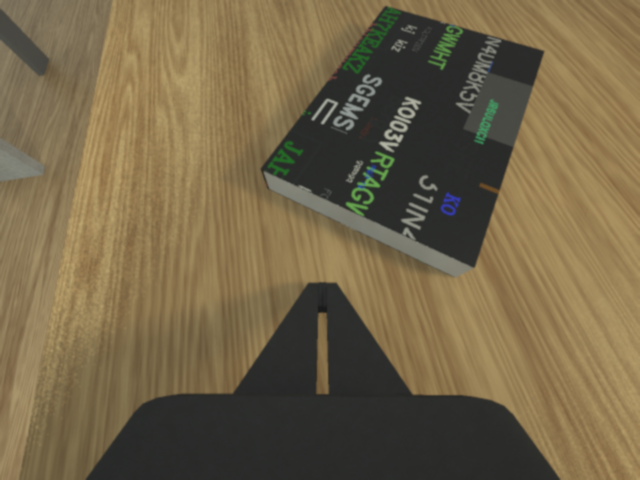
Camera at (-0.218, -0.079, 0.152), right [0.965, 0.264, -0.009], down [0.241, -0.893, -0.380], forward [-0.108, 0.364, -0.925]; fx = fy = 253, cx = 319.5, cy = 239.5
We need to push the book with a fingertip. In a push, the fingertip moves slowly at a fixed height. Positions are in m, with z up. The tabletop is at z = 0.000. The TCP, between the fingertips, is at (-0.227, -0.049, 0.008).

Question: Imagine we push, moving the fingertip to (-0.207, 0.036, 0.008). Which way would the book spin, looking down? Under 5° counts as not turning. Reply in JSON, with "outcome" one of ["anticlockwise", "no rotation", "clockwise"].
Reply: {"outcome": "no rotation"}
